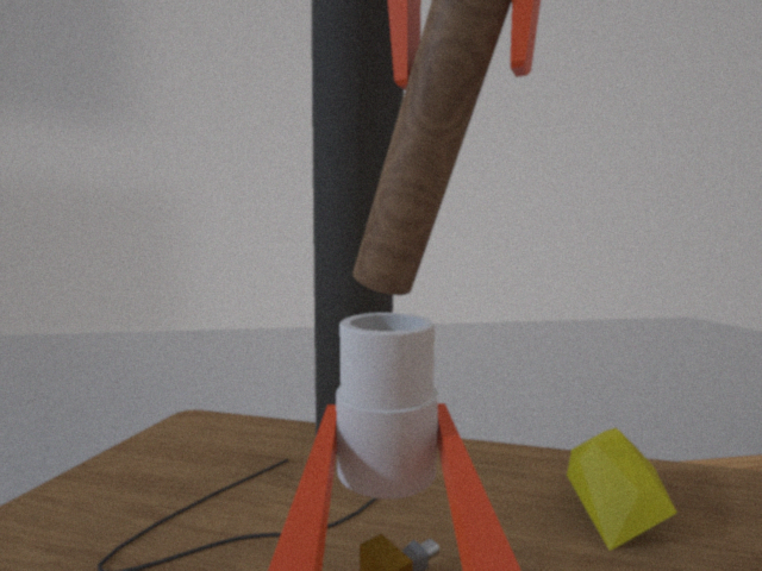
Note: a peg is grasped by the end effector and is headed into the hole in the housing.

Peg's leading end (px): (382, 281)
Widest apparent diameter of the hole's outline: 75 px
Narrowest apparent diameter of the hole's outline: 17 px
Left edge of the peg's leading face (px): (353, 272)
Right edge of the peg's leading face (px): (411, 289)
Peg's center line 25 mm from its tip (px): (405, 208)
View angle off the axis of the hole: 77.2 degrees
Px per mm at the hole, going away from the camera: 0.7
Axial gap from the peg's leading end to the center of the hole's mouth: 13.3 mm
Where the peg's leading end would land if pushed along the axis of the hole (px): (382, 320)
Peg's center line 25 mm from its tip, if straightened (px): (382, 203)
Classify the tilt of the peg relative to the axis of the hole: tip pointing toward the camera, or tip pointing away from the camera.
Away
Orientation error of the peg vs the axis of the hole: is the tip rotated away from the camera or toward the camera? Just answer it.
Away
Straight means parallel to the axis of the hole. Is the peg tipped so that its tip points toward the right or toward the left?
Its tip points toward the left.
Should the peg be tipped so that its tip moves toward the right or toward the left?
Its tip should move toward the right.
